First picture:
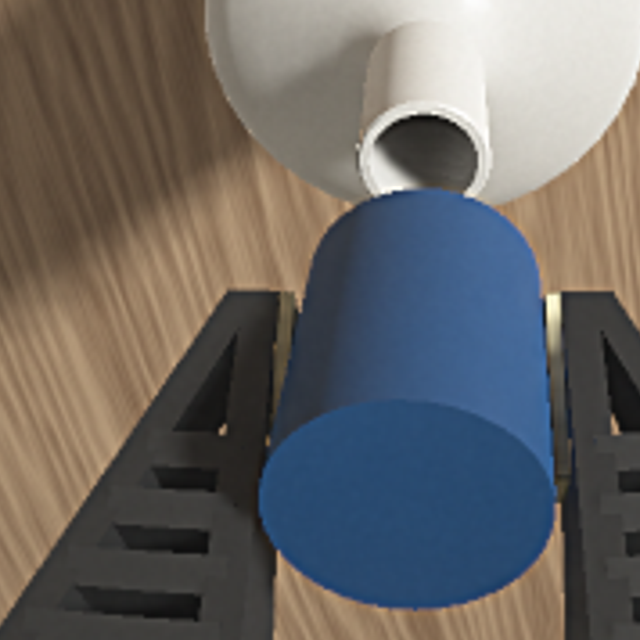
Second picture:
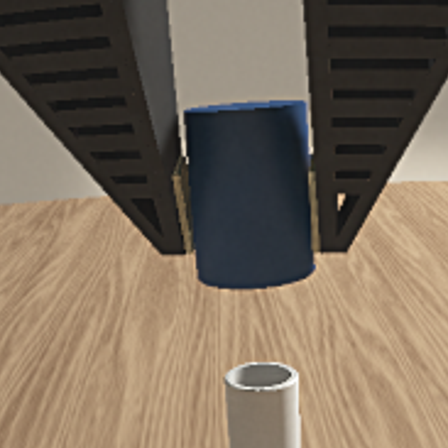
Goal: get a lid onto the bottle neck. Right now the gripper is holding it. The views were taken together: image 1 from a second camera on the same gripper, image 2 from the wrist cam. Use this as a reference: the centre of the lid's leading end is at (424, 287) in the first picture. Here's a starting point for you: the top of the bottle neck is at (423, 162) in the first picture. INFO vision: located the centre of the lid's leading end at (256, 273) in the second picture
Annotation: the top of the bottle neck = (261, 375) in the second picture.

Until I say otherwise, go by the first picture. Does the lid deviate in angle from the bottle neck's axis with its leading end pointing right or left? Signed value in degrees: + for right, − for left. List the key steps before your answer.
Leading end at (424, 287)
20 mm back along its center line: (411, 447)
If it were straight, that would be at (422, 453)
The difference has a component of 10.8 px left
At about 14.97 px/mm, that's 10.8 / 14.97 = 0.7 mm
Its rear end leans asin(0.7 / 20) = 2° that way, so its leading end points right
Answer: 2

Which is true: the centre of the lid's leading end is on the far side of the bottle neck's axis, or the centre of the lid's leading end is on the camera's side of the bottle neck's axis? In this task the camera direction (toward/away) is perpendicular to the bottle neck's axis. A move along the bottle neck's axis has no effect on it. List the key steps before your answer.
The first picture: leading end at (424, 287), bottle neck at (423, 162)
The second picture: leading end at (256, 273), bottle neck at (261, 375)
Let g be the gap along the axis, d the offset away from the first picture's camera, and s the offset to the right in the first picture
s ≈ 0.2 mm
In the first picture it looks 10.1 mm out along the axis: 0.48 g + 0.87 d = 10.1
In the second picture it looks 16.0 mm out along the axis: 0.92 g - 0.39 d - 0.06 s = 16.0
Solving: g = 18.1 mm, d = 1.6 mm
Answer: Far side

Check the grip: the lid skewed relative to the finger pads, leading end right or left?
Right
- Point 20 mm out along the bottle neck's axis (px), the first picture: (421, 284)
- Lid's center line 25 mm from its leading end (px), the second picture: (245, 115)
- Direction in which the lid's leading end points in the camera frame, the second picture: [0.04, 0.93, 0.36]
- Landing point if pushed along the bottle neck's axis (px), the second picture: (261, 379)
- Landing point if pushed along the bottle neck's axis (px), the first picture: (426, 177)

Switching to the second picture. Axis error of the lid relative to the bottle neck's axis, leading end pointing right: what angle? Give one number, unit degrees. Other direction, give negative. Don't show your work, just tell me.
2

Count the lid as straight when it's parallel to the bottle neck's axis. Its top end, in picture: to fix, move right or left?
right

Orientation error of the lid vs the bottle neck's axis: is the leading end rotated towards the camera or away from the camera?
Towards

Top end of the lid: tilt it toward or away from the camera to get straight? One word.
toward
